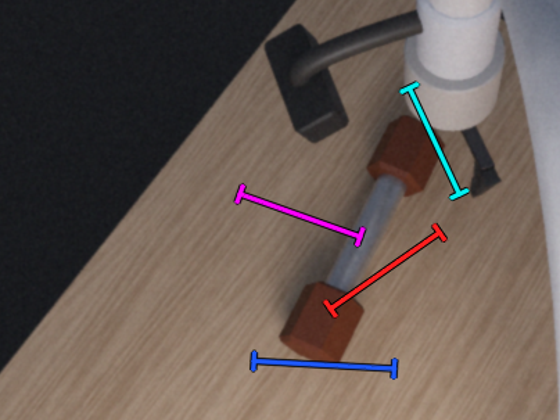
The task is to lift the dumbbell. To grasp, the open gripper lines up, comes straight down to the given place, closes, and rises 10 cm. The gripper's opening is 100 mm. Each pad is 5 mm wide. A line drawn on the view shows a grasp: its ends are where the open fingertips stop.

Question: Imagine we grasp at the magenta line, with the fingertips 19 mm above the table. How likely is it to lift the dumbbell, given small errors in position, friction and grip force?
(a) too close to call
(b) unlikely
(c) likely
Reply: b
